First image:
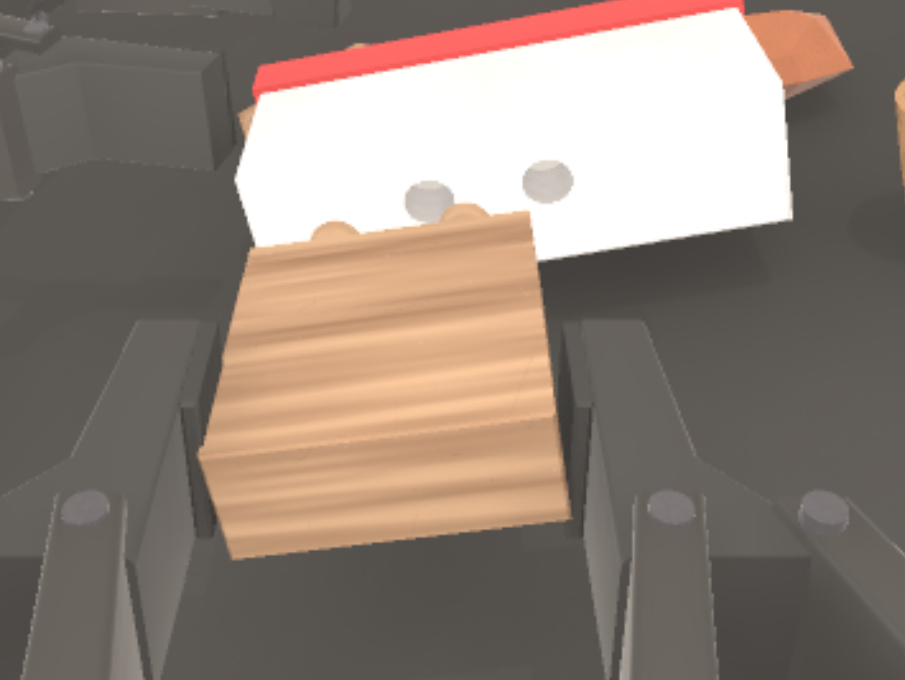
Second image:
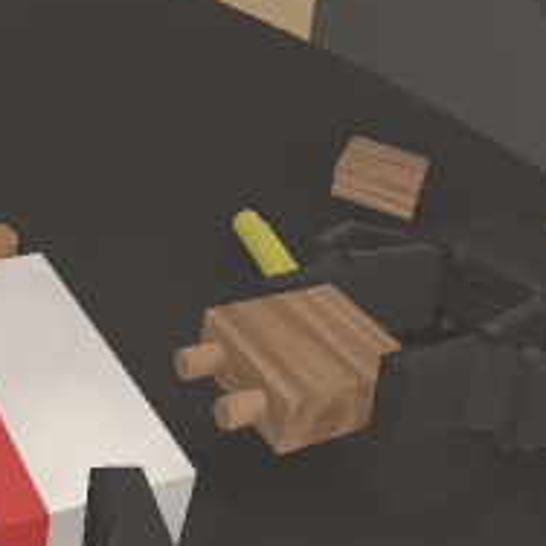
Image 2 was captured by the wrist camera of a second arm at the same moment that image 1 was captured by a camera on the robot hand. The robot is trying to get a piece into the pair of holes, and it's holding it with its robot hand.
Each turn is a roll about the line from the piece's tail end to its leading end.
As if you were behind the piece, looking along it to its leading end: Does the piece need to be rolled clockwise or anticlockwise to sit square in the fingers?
Clockwise
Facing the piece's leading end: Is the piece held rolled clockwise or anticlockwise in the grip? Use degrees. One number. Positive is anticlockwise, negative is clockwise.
-9
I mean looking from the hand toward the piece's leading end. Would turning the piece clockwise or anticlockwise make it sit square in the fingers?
Clockwise
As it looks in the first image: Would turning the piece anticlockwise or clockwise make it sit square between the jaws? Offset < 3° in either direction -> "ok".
Clockwise
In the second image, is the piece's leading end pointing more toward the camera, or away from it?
Toward
